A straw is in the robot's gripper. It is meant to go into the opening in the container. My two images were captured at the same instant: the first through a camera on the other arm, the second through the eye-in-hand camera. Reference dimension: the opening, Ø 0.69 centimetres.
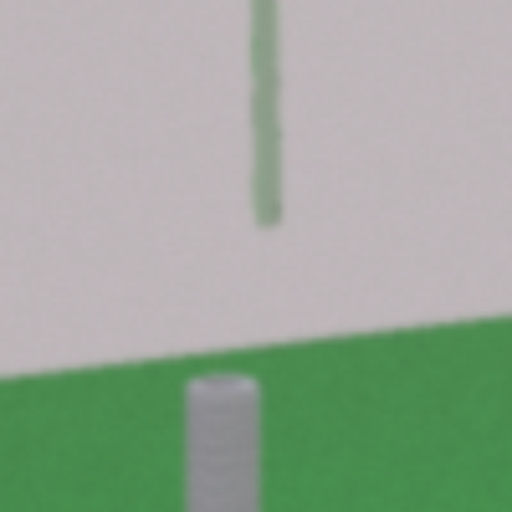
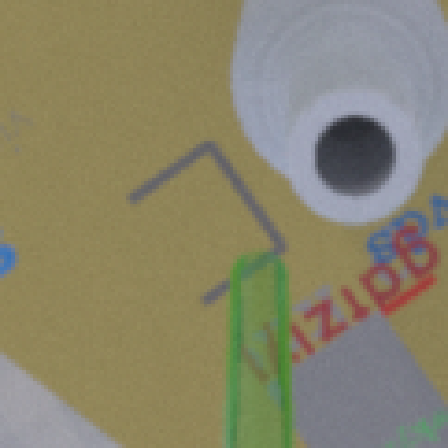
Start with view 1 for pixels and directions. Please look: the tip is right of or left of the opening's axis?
Right
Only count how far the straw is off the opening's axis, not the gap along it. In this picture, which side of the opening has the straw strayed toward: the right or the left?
It has strayed toward the right.
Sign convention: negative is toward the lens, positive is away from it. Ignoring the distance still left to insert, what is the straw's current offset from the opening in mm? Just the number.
4.9
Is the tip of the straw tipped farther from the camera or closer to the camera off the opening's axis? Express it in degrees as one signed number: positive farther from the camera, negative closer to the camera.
-6
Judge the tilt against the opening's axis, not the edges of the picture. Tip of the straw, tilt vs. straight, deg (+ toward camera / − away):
6°
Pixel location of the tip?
(268, 226)
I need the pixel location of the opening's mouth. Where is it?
(221, 383)
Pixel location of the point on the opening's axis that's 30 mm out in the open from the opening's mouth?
(220, 195)
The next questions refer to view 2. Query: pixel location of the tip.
(259, 278)
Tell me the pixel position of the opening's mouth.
(355, 156)
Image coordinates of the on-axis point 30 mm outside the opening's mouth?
(363, 225)
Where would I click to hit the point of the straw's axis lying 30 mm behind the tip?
(259, 428)
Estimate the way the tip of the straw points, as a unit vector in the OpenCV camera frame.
[0.00, -0.40, 0.92]
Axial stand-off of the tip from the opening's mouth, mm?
24.3 mm
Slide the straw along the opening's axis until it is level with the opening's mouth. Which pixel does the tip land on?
(263, 217)
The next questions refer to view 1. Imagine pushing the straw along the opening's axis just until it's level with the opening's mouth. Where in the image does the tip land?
(269, 375)
